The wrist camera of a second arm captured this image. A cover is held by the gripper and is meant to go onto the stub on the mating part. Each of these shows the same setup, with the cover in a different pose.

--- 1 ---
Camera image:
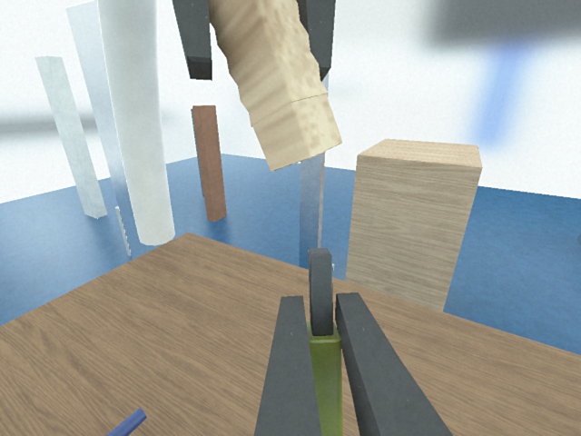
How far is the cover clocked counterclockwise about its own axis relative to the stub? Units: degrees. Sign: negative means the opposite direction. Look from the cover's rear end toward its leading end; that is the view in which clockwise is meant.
43
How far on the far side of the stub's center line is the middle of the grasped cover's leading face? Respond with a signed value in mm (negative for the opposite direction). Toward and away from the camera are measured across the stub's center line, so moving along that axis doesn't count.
11.0
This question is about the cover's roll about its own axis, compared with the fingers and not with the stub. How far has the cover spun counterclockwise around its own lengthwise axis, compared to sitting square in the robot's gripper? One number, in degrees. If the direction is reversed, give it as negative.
28
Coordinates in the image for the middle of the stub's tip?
[319, 250]
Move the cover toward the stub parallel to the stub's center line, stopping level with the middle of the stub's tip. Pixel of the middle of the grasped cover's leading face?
[309, 244]
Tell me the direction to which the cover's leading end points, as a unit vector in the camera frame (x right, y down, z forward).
[0.37, 0.90, 0.22]

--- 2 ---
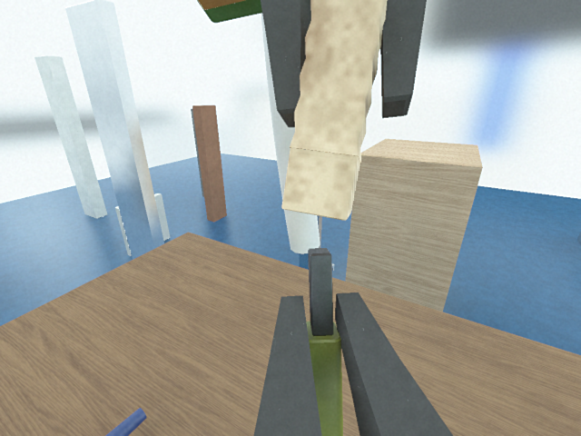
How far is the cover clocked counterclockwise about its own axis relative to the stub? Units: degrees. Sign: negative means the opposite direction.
-16
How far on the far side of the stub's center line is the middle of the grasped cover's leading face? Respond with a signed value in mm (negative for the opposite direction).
-3.1
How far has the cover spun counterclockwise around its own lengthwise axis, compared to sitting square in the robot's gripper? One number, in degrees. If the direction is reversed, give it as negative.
0
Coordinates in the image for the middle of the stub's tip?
[319, 250]
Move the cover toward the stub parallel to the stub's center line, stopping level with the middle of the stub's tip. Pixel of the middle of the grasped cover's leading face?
[320, 252]
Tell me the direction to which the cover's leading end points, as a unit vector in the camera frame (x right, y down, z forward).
[-0.15, 0.98, 0.16]

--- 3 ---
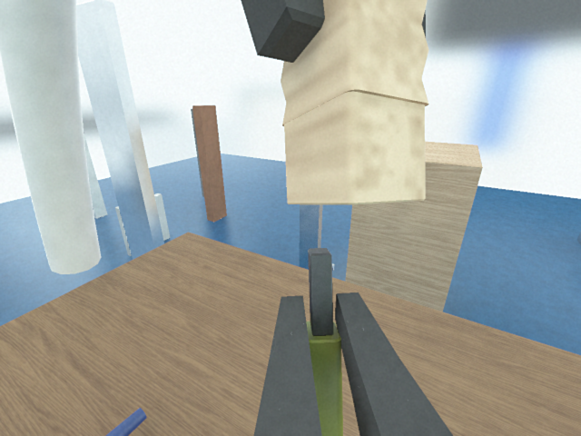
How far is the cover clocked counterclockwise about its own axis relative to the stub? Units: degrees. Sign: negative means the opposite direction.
29
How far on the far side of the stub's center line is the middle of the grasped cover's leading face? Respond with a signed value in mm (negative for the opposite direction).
-32.6
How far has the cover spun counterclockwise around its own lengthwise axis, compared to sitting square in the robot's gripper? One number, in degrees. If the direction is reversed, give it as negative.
0
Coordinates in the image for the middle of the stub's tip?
[319, 250]
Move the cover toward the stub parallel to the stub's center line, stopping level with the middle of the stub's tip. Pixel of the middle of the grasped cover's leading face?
[352, 281]
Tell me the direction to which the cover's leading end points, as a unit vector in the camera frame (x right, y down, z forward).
[0.04, 1.00, 0.07]

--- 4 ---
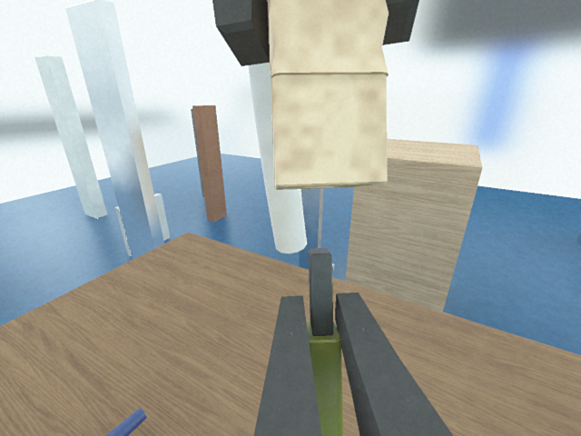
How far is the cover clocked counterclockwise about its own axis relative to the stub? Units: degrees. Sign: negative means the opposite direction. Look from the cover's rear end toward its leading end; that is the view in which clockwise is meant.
4
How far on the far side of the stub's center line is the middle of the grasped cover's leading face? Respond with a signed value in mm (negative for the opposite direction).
-34.4
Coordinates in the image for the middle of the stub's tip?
[319, 250]
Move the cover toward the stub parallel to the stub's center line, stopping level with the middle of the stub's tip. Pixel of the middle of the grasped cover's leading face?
[324, 283]
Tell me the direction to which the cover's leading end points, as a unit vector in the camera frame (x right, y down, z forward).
[0.03, 1.00, 0.08]

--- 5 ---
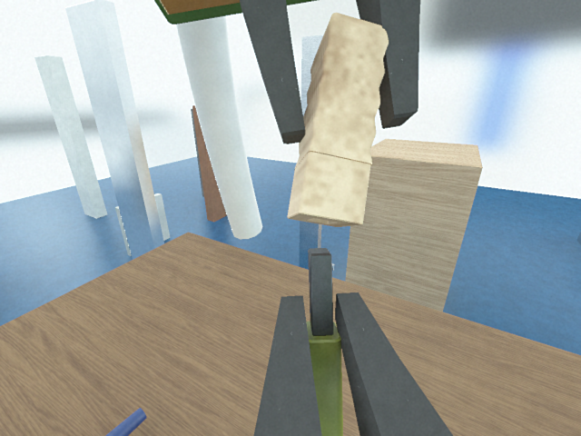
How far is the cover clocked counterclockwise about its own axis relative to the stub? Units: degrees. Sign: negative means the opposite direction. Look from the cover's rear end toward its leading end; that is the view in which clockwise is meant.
9
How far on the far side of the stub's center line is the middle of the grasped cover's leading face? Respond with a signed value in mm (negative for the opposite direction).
-4.1
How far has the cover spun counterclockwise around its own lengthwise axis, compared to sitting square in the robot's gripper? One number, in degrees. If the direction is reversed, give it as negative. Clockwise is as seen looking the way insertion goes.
12
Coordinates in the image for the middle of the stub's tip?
[319, 250]
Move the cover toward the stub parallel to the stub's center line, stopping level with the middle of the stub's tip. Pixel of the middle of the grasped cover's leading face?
[322, 253]
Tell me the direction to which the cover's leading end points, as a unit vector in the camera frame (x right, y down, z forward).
[-0.16, 0.98, -0.09]

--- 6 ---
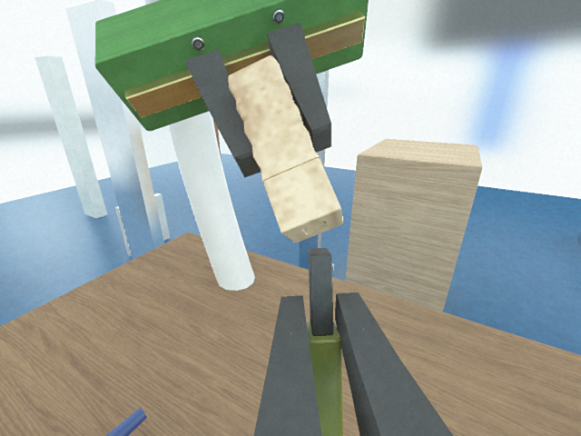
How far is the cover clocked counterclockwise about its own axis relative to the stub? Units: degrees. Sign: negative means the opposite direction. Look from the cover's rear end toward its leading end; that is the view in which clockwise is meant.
-9
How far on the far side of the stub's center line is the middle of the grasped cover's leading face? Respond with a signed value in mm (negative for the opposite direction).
-1.3
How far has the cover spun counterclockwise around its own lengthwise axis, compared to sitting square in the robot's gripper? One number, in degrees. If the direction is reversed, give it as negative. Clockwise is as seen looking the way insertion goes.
-9
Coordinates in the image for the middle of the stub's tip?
[319, 250]
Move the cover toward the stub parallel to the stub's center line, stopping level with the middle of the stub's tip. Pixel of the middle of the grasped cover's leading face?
[316, 251]
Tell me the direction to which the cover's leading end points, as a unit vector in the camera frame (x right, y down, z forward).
[0.34, 0.90, -0.28]
